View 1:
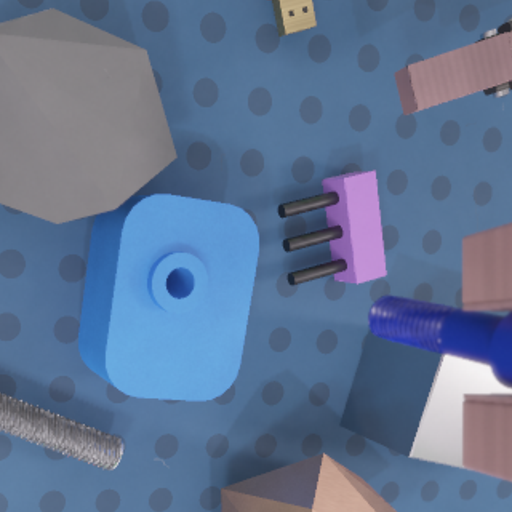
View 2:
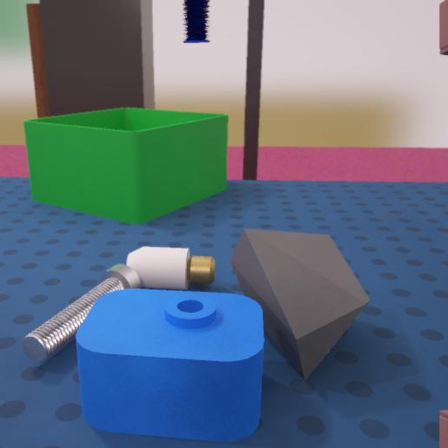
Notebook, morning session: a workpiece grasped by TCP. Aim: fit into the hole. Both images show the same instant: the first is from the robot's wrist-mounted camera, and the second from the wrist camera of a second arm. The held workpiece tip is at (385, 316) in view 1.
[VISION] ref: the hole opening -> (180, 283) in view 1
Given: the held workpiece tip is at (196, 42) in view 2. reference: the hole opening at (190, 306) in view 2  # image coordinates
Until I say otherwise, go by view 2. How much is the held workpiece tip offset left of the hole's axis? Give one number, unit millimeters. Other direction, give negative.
-2.0
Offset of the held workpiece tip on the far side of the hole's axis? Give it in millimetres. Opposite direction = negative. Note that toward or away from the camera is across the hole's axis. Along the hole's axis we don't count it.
-2.5
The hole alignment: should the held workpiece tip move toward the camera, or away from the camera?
away
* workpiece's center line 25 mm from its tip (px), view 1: (501, 342)
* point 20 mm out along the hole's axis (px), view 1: (211, 290)
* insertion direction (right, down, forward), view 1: [-0.30, -0.19, 0.94]
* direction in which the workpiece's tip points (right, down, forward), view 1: [-0.31, -0.20, 0.93]
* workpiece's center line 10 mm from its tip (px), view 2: (196, 3)
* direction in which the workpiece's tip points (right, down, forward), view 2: [0.03, 0.94, 0.34]
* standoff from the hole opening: 84.5 mm
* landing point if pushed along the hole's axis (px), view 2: (196, 309)
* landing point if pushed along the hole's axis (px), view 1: (188, 276)
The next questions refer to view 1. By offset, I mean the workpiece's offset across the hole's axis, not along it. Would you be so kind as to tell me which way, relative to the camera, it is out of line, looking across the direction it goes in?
Away from the camera
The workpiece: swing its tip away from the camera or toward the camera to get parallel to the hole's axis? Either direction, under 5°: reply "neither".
neither
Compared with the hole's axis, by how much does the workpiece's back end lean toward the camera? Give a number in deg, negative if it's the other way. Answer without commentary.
-0.7
